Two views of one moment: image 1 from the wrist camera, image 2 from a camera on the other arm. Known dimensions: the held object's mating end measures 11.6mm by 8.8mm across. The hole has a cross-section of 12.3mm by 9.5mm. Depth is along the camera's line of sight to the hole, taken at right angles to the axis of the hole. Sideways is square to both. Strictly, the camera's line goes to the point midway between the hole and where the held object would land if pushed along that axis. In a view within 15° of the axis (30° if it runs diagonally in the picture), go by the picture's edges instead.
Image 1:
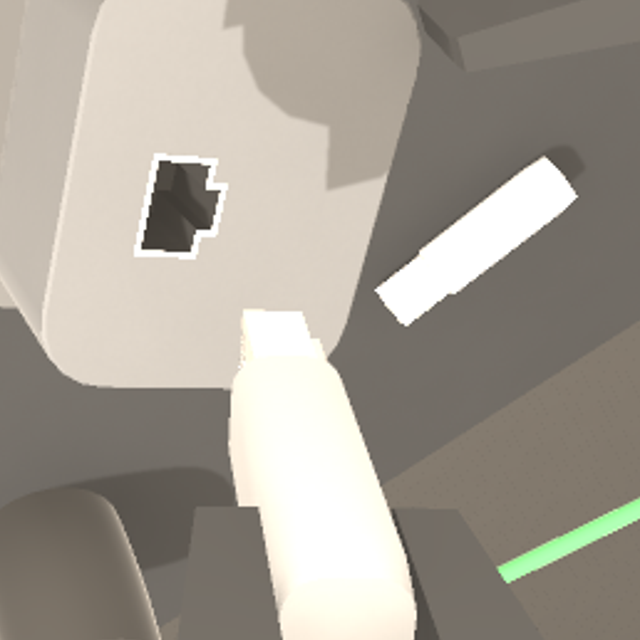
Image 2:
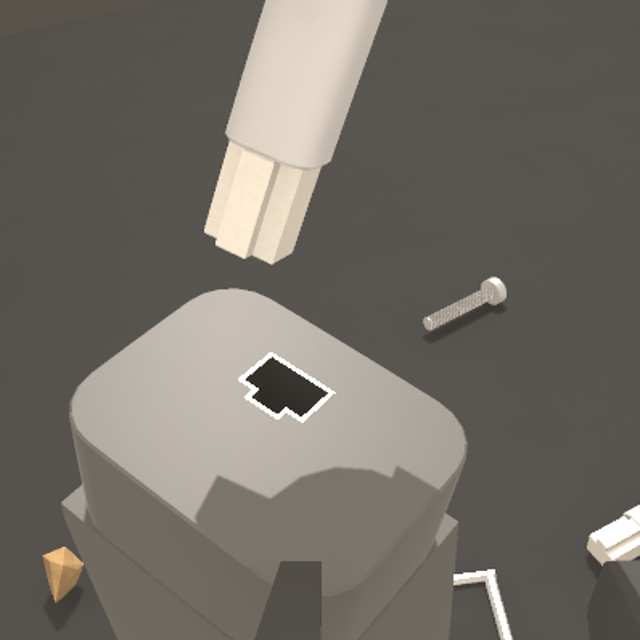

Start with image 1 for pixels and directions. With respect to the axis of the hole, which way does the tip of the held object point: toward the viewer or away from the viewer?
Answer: away
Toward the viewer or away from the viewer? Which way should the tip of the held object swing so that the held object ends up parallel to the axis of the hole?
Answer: toward
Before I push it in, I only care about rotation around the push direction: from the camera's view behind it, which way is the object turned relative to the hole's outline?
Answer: Counterclockwise
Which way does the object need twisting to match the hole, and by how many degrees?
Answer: Clockwise, 10°
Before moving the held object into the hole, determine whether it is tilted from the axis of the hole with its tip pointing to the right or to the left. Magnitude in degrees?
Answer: 11 degrees right
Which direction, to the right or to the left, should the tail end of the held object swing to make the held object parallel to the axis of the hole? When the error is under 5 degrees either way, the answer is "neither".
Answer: right
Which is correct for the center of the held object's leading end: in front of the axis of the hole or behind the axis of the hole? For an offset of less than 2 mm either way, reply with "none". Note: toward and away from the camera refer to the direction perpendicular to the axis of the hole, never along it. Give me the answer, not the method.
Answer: behind
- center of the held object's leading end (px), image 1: (268, 356)
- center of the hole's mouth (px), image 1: (175, 207)
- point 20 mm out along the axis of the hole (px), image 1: (236, 268)
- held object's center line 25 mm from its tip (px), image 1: (296, 461)
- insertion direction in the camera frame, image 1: [-0.32, -0.45, 0.83]
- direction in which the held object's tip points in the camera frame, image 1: [0.00, -0.41, 0.91]
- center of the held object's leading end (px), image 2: (247, 243)
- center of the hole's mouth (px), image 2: (286, 386)
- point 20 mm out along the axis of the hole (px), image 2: (296, 296)
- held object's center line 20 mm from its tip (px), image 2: (287, 116)
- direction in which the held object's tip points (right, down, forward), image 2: [-0.31, 0.76, 0.58]
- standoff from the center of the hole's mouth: 27.5 mm
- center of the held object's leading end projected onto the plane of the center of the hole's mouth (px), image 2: (240, 372)
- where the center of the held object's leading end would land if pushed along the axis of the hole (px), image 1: (181, 263)
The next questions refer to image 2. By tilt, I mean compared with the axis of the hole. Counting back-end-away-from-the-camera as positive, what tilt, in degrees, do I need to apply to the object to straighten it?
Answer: -15 degrees
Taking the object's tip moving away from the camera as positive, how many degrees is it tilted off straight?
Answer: -15°
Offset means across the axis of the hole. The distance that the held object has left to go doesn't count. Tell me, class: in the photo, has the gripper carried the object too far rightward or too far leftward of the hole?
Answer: It has carried it too far leftward.
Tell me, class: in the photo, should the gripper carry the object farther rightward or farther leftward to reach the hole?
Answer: It should carry it farther rightward.
